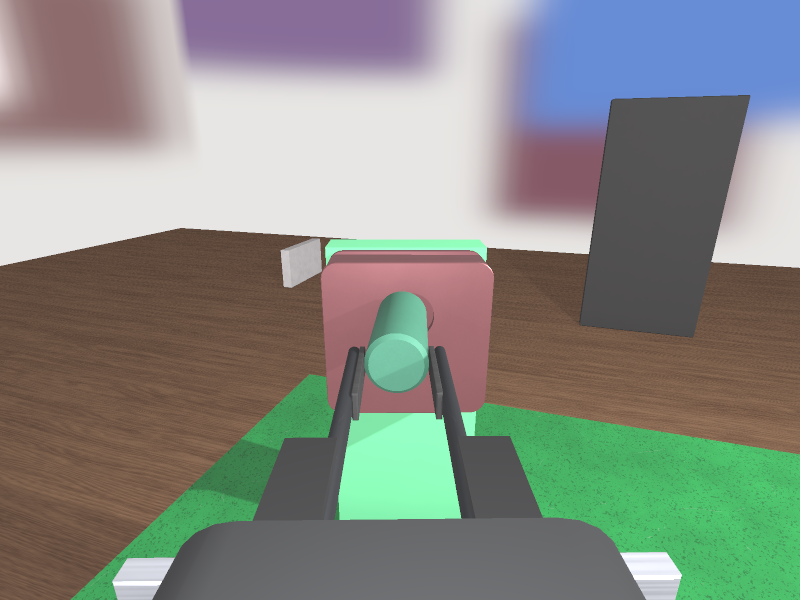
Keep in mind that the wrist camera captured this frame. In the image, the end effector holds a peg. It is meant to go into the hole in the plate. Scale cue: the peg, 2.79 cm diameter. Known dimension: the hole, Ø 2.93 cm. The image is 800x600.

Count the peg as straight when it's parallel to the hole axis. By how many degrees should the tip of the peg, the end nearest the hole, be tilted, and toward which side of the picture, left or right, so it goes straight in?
3° to the left

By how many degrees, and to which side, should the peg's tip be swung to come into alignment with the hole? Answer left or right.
3 degrees, left

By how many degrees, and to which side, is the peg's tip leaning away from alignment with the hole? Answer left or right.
3 degrees, right

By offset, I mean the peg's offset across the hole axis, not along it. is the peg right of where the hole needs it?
no

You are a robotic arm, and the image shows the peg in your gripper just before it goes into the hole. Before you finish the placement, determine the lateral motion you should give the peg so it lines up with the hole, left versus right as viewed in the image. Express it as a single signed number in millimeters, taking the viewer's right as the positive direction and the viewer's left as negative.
+3.9 mm

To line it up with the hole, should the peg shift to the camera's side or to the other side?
the other side

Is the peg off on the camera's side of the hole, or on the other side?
the camera's side

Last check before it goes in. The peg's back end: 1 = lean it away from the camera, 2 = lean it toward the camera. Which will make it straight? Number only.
1
